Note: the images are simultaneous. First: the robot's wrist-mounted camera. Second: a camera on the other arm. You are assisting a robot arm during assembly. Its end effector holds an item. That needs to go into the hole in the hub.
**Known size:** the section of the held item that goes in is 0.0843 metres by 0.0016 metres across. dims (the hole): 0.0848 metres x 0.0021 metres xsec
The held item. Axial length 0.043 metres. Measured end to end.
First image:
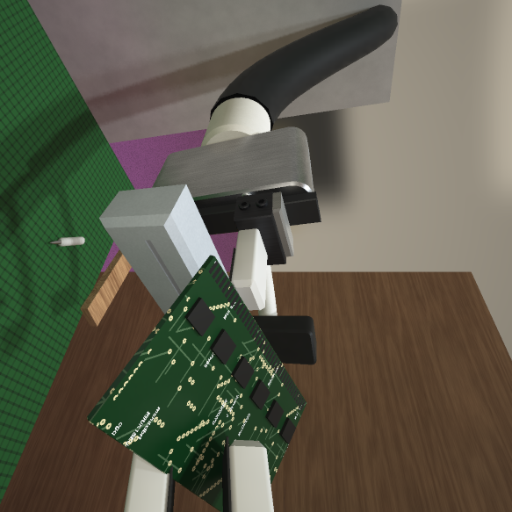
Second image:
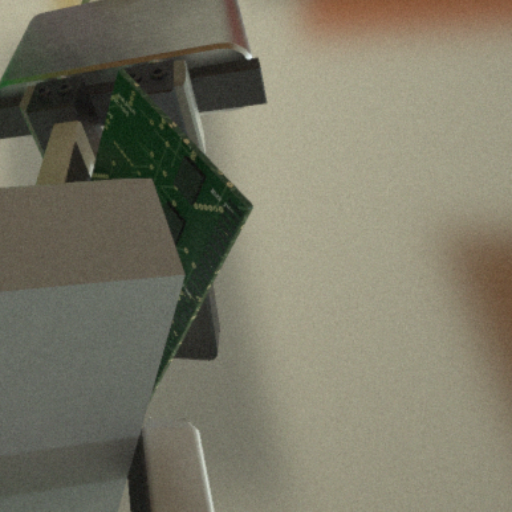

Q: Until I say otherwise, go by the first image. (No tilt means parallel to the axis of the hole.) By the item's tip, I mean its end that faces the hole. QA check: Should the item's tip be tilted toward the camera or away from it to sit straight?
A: The tip should be tilted 11° away from the camera.
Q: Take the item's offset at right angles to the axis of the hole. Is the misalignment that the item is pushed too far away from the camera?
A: No
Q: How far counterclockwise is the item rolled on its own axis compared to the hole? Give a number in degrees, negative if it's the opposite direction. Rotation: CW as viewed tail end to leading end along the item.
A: 7
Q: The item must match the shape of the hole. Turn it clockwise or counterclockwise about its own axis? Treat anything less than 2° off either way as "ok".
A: Clockwise
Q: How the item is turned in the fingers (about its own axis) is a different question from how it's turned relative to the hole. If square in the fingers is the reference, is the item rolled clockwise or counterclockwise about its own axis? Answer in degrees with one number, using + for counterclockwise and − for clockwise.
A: 33
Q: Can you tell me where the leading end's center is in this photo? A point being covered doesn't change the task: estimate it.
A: [268, 342]
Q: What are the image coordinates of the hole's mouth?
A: [194, 317]
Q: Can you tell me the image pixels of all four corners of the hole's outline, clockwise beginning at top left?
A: [146, 243], [152, 243], [228, 369], [224, 368]
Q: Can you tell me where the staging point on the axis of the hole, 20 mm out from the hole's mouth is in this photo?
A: [176, 371]
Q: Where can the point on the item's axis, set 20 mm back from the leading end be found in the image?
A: [234, 403]
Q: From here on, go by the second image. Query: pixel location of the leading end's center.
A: [186, 331]
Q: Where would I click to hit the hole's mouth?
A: [58, 376]
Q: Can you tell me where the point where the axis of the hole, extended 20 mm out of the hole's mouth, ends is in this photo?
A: [49, 282]
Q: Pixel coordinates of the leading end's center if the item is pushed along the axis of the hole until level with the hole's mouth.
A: [197, 365]
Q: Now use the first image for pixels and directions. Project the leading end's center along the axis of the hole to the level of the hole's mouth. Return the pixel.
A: [271, 322]
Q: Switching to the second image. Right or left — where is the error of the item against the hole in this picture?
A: Right
